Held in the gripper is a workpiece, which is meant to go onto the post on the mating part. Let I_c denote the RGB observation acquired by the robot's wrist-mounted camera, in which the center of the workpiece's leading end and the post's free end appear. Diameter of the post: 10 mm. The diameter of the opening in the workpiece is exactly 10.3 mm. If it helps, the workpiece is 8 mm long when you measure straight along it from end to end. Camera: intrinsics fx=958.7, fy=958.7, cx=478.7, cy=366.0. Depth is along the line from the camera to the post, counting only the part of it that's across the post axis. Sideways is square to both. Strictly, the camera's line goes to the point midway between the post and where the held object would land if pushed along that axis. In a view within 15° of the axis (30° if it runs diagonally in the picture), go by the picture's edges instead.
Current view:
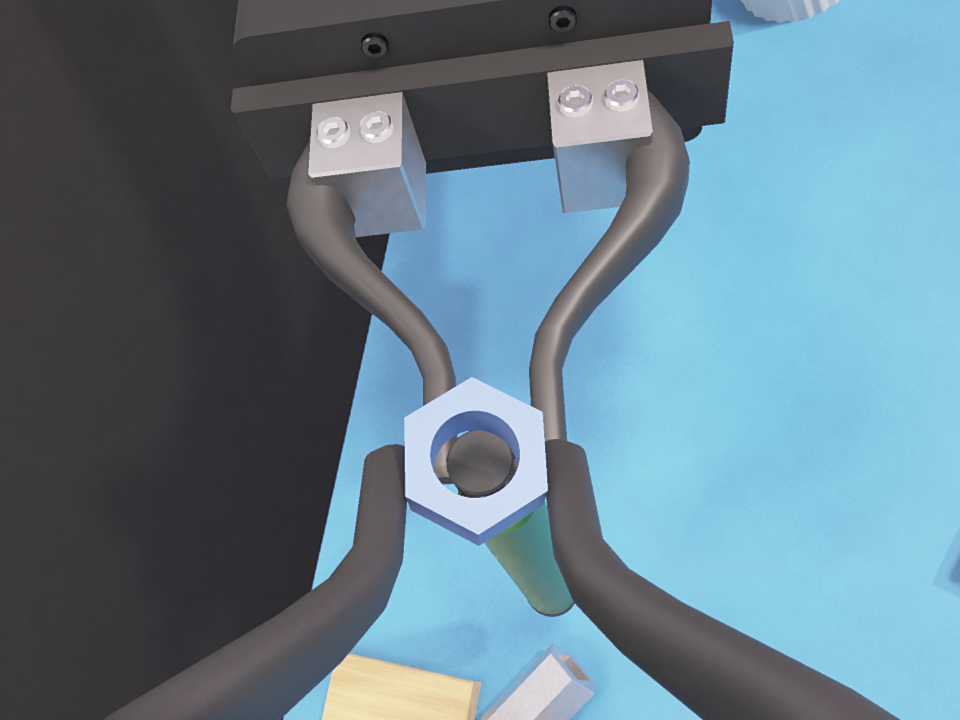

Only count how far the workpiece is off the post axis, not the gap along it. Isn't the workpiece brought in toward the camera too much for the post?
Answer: Yes
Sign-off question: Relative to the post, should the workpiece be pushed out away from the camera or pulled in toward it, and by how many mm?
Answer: Out away from the camera, 6 mm
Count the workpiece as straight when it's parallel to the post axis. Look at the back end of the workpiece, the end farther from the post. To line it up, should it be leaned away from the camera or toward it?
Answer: Away
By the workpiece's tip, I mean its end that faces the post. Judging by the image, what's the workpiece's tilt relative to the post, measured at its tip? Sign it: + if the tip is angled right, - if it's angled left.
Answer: -6°
